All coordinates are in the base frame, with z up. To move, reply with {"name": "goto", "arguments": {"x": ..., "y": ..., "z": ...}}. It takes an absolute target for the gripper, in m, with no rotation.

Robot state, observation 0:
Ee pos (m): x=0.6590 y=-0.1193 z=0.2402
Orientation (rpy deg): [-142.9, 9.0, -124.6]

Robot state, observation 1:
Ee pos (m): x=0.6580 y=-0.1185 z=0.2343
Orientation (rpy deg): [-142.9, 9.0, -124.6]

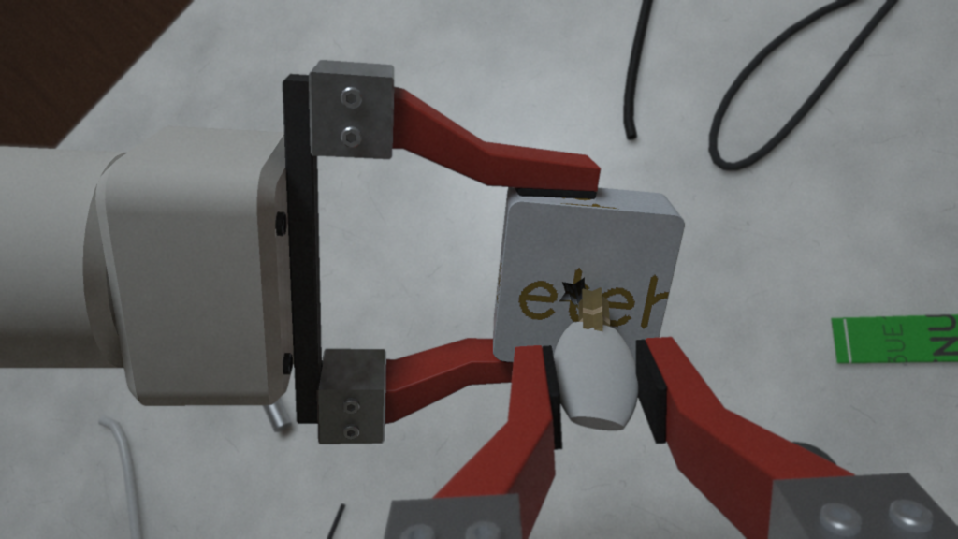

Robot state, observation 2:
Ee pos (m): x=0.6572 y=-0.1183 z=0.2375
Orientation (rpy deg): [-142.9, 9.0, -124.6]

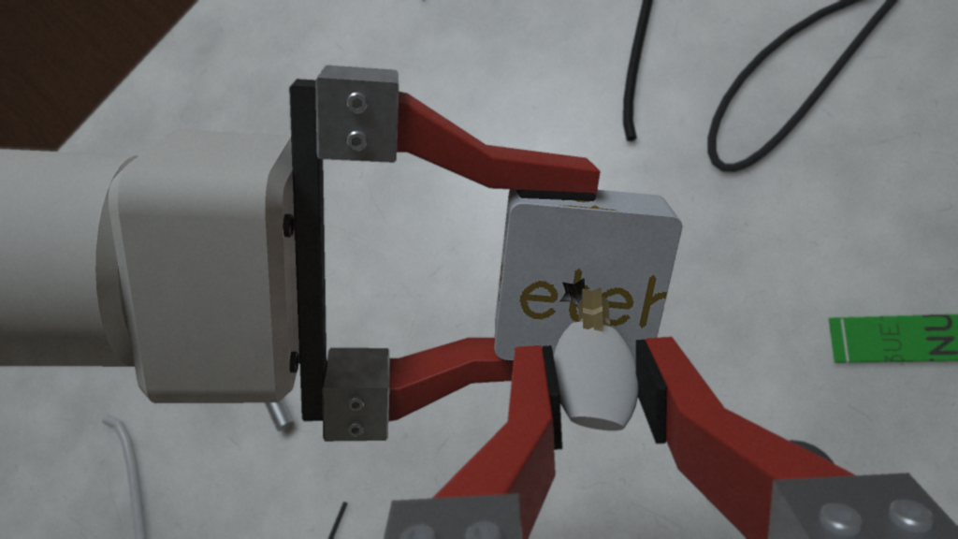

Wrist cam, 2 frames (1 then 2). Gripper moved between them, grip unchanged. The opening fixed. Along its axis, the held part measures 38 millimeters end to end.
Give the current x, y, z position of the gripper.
x=0.6572 y=-0.1183 z=0.2375
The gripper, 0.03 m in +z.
{"name": "goto", "arguments": {"x": 0.6572, "y": -0.1183, "z": 0.2675}}
